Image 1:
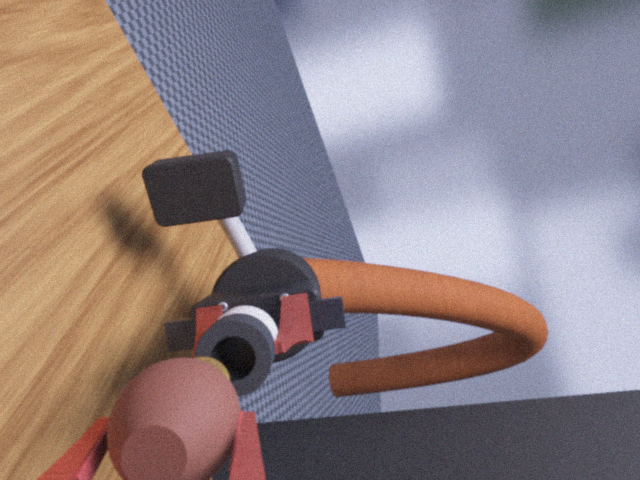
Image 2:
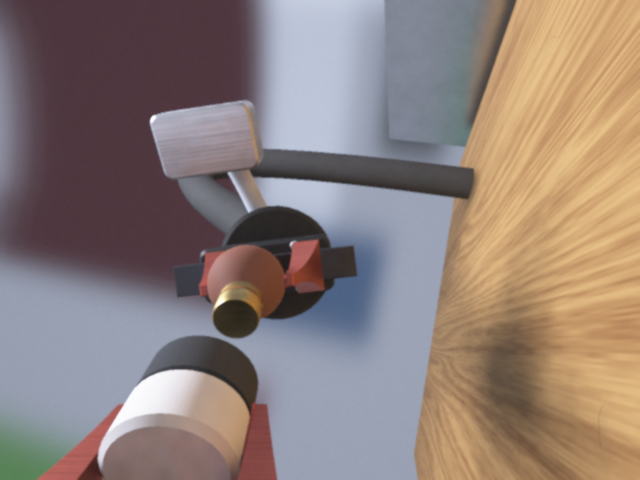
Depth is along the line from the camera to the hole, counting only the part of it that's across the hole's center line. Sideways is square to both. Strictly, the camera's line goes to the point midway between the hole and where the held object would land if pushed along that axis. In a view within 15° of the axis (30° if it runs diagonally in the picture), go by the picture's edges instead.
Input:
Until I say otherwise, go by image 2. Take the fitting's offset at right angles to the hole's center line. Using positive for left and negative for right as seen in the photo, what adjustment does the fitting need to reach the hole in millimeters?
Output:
+2 mm
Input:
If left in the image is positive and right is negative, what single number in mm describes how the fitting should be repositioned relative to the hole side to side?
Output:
+2 mm
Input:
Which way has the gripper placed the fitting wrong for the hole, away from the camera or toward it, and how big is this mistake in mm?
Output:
Toward the camera, 3 mm.
